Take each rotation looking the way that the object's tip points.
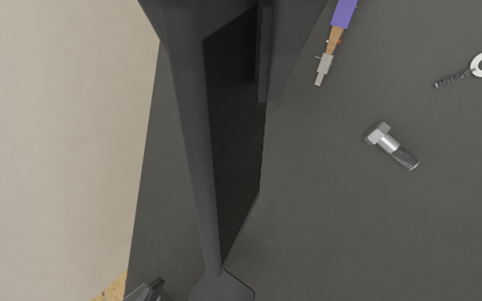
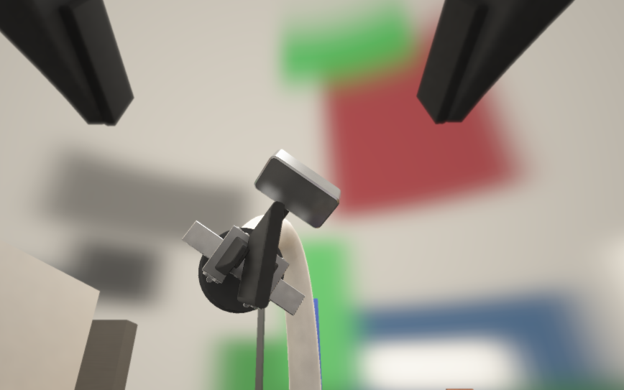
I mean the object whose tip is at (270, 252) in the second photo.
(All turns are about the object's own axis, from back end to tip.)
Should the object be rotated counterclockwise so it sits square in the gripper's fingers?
Yes
